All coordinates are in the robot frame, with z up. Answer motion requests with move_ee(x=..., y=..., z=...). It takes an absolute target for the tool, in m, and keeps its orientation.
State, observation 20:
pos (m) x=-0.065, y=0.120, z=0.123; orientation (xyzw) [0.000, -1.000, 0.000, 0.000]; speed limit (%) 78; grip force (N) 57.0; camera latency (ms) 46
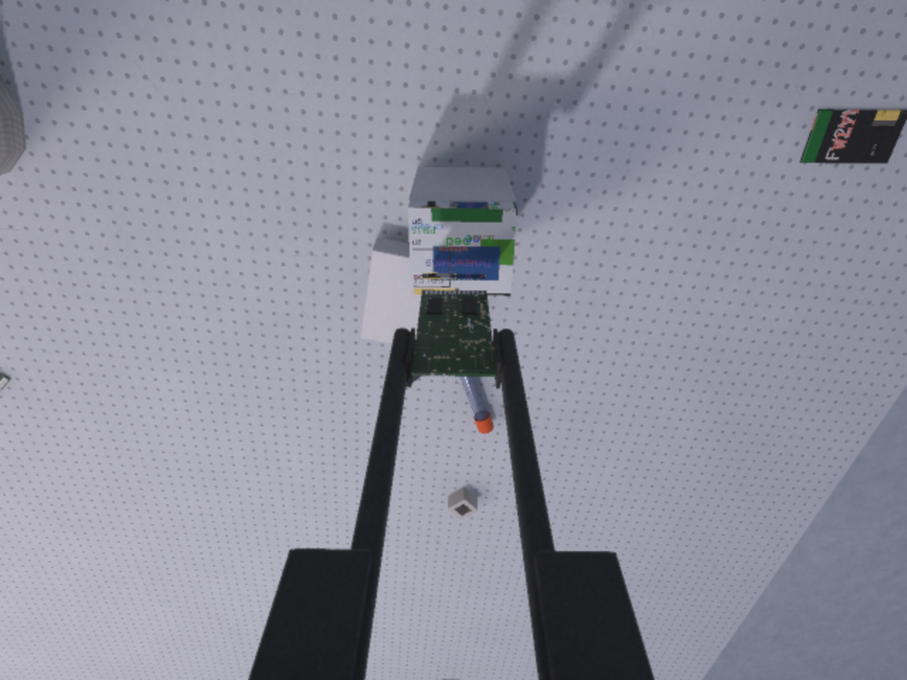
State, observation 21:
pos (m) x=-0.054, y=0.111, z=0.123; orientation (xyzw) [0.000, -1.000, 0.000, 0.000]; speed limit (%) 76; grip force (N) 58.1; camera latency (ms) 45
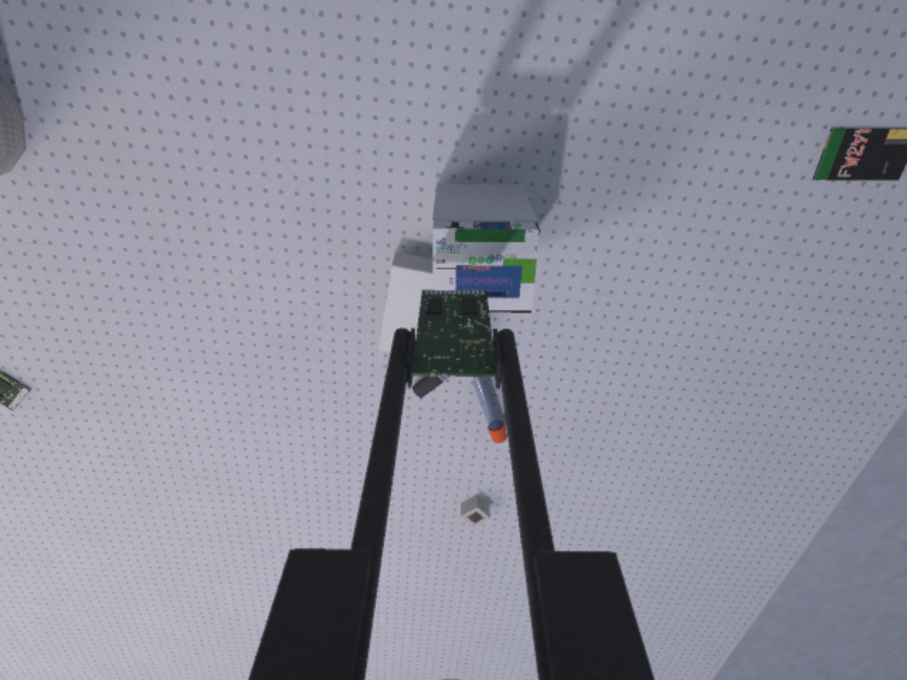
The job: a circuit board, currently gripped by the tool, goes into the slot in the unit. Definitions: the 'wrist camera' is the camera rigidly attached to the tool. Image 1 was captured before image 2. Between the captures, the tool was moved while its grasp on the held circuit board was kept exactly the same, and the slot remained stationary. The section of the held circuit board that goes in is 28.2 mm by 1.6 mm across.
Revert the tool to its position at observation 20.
move_ee(x=-0.065, y=0.120, z=0.123)
